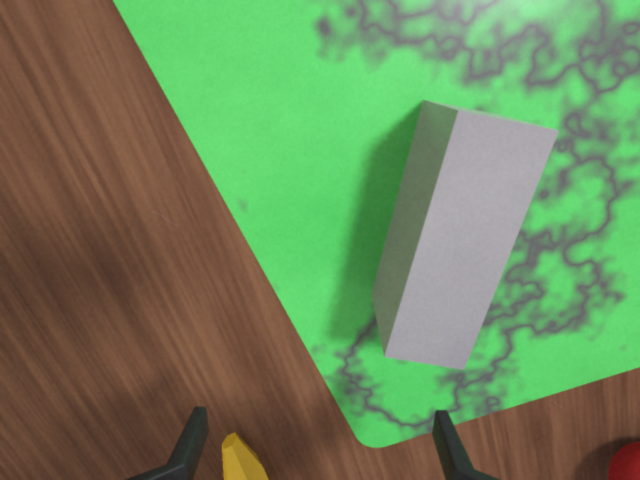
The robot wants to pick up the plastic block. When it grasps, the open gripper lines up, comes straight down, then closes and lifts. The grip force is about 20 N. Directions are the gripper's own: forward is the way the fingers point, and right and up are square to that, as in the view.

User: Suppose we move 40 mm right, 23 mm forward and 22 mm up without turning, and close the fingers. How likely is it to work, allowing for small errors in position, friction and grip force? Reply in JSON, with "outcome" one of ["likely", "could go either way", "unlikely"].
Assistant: {"outcome": "likely"}

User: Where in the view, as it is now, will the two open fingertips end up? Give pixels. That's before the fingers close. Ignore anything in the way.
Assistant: (325, 327) and (532, 330)
